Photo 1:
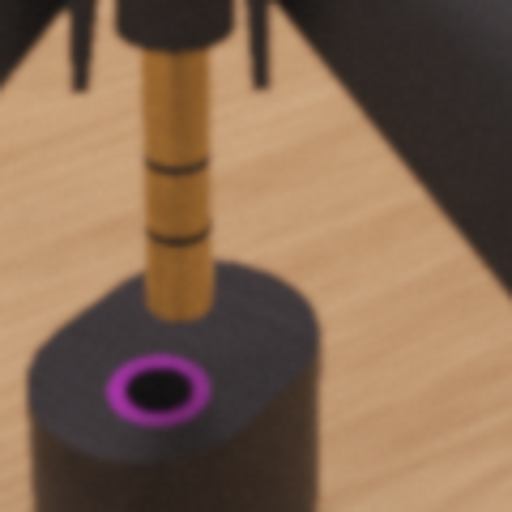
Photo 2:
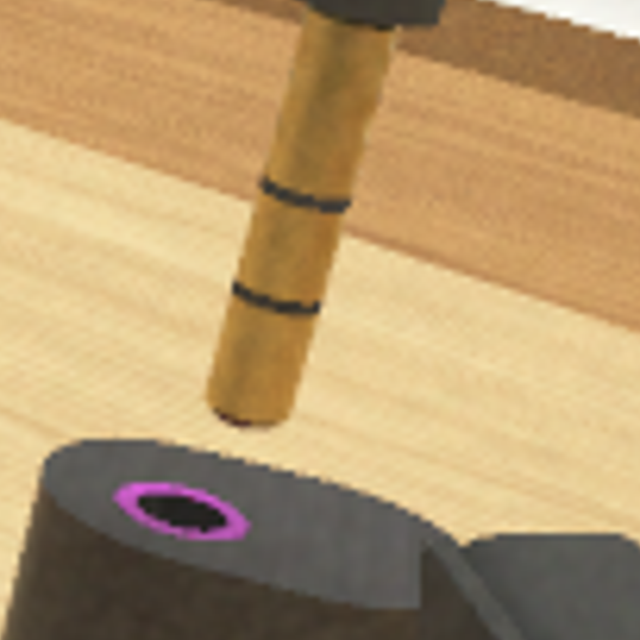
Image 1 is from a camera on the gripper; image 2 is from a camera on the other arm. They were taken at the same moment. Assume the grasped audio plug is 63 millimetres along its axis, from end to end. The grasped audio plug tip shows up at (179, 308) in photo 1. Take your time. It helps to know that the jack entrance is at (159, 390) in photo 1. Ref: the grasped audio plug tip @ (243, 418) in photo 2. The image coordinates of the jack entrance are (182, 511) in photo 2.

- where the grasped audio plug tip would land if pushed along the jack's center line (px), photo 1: (180, 379)
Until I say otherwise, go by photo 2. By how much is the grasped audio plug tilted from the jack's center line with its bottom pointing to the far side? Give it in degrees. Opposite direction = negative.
0
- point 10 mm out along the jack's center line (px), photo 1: (157, 302)
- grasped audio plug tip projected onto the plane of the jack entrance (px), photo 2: (214, 523)
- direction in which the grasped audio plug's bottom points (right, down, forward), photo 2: [-0.19, 0.88, 0.43]
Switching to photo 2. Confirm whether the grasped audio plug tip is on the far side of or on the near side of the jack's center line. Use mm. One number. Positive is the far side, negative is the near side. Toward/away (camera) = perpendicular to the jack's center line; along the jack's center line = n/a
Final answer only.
-0.7
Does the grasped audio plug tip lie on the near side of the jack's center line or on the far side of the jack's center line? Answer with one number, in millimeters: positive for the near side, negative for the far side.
0.7
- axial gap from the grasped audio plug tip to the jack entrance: 8.2 mm
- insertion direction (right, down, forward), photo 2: [-0.19, 0.88, 0.43]
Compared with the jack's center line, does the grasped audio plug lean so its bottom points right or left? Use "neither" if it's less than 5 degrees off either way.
neither
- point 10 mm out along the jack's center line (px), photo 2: (216, 384)
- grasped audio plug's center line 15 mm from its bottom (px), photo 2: (298, 217)
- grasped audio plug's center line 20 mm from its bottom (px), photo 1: (176, 123)
